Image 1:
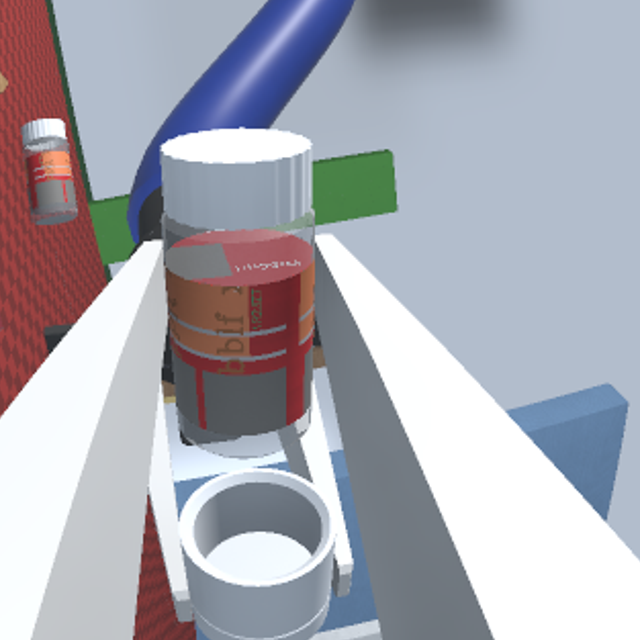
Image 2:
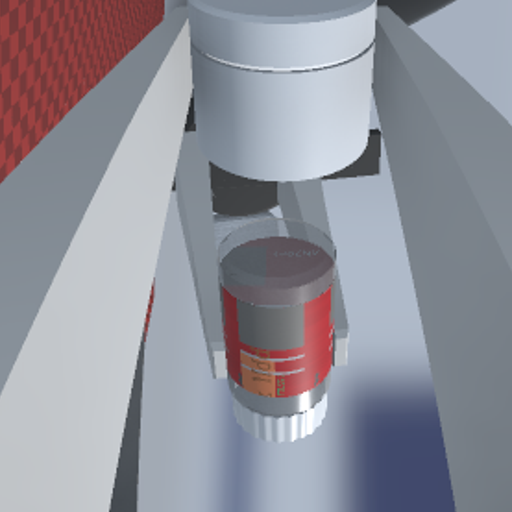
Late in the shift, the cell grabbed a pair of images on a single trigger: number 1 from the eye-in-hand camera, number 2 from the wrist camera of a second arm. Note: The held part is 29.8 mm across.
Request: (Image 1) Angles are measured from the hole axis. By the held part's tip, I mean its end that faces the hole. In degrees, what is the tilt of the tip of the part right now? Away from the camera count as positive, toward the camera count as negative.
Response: -5°

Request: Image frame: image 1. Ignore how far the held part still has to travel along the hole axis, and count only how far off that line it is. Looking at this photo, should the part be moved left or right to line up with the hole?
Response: It should be moved right.

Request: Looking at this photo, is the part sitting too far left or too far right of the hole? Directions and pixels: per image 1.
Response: It's sitting too far left.

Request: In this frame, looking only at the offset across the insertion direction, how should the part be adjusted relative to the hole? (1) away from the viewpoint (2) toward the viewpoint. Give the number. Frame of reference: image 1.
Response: 2

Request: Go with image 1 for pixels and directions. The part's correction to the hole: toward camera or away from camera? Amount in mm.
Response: Toward camera, 4.4 mm.
